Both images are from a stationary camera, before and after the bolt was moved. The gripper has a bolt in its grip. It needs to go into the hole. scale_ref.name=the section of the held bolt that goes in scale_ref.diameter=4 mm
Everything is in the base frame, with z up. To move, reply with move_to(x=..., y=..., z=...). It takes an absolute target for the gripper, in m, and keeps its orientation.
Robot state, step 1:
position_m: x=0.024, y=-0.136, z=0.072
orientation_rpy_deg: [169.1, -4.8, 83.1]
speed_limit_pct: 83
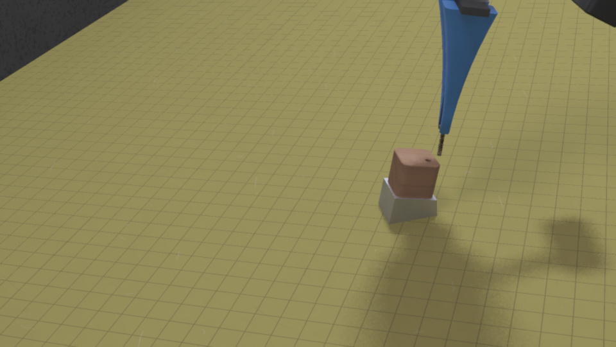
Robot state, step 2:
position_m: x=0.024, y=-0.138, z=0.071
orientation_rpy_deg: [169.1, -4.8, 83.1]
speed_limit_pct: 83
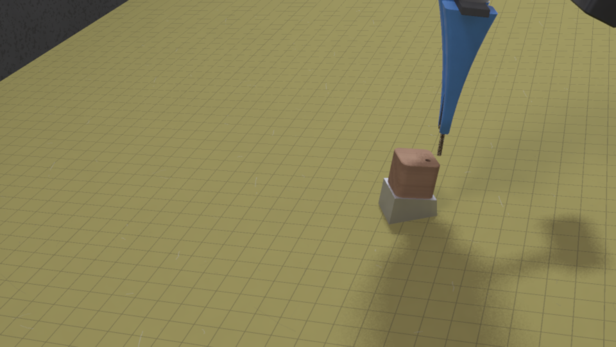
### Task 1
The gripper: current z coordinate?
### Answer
0.071 m
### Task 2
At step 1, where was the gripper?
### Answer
x=0.024, y=-0.136, z=0.072
